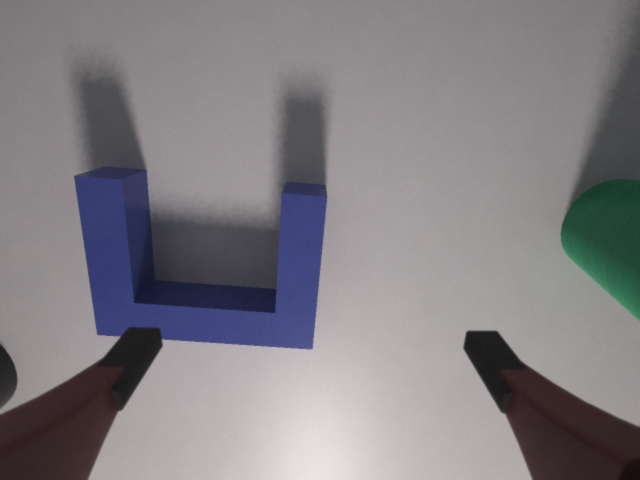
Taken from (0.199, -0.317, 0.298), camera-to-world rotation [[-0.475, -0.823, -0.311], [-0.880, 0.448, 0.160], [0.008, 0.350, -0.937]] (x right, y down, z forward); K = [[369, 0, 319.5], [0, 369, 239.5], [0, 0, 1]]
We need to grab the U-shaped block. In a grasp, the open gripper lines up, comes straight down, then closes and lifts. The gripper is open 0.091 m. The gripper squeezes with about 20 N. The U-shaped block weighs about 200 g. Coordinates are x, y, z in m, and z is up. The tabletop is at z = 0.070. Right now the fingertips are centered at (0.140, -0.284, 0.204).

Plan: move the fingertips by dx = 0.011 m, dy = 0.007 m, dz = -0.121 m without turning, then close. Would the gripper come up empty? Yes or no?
No
